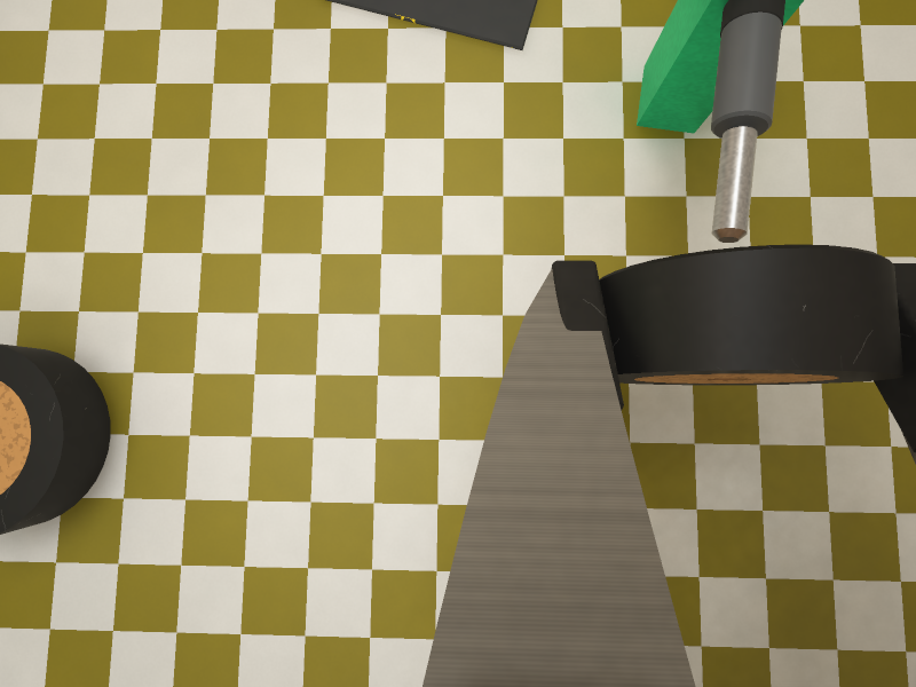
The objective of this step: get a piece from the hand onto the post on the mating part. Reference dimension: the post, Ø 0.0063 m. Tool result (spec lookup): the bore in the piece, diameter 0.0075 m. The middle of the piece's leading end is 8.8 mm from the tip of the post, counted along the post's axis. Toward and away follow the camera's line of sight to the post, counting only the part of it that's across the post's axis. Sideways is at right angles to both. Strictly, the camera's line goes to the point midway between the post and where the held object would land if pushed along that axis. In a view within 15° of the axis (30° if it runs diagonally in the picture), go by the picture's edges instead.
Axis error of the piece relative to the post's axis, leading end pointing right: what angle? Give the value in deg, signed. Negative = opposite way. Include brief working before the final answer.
Leading end at [724, 283]
10 mm back along its center line: [726, 334]
If it were straight, that would be at [719, 333]
The difference has a component of 7.6 px right
At about 5.8 px/mm, that's 7.6 / 5.8 = 1.3 mm
Its tail end leans asin(1.3 / 10) = 7° that way, so its leading end points left
So: -7
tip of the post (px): [728, 239]
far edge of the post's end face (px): [728, 242]
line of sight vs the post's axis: 71°
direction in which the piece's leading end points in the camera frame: [0.02, -0.99, 0.12]
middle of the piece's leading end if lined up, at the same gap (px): [723, 283]
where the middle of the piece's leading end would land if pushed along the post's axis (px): [729, 239]
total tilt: 8°
